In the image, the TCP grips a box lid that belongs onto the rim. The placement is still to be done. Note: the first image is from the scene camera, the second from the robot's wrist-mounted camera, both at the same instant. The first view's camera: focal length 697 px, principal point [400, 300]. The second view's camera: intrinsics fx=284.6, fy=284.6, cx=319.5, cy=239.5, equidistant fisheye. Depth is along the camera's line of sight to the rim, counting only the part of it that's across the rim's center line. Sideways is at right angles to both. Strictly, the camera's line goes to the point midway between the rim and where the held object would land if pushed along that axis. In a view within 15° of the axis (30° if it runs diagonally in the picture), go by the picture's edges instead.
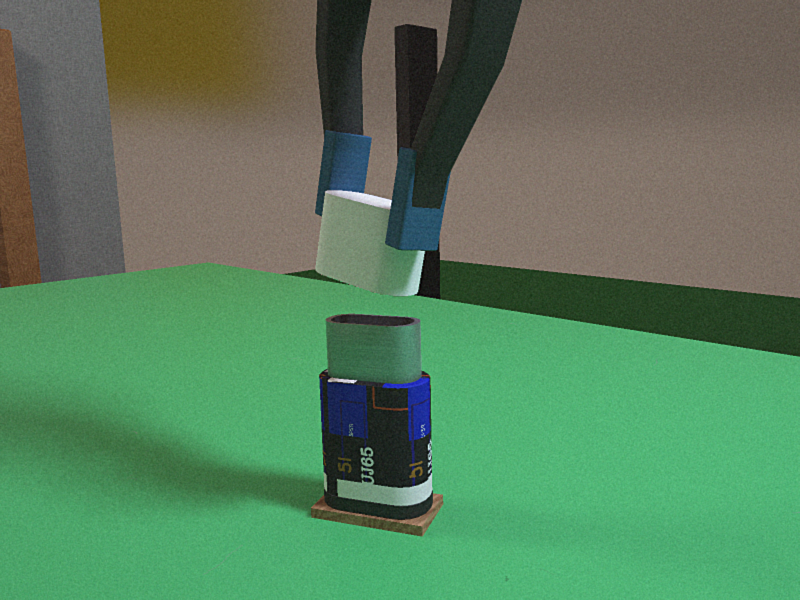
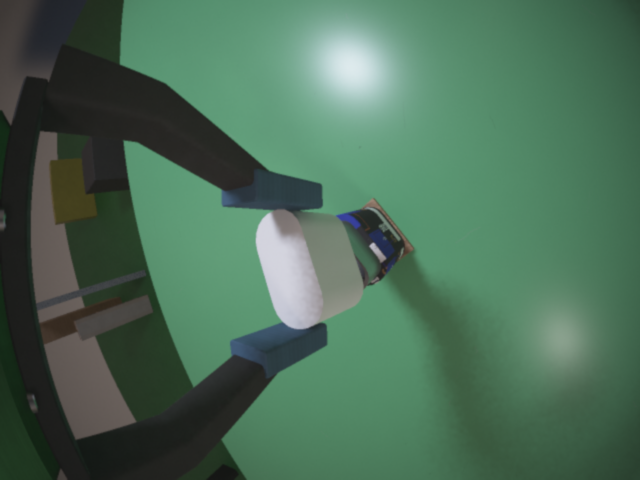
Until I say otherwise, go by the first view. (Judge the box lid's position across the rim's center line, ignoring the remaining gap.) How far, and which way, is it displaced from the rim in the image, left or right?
2 mm left
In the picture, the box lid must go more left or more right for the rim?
More right
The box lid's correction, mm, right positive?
2 mm
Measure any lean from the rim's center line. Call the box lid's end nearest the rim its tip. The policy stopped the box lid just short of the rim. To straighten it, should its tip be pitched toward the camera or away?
Its tip should be pitched toward the camera.
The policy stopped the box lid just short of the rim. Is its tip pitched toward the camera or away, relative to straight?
Its tip is pitched away from the camera.
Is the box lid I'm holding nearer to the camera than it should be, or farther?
It's nearer than it should be.
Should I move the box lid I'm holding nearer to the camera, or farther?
I should move it farther.
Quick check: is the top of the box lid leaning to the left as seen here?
No.
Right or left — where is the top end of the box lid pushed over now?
It is pushed over to the right.
